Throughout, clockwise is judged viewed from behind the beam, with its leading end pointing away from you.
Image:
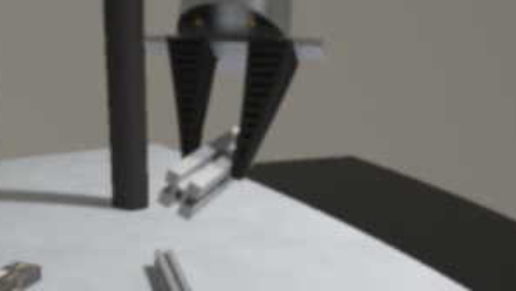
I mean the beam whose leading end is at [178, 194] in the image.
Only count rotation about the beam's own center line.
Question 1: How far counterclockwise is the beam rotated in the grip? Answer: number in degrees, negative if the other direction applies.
23
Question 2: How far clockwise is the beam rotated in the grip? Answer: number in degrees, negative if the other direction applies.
-23
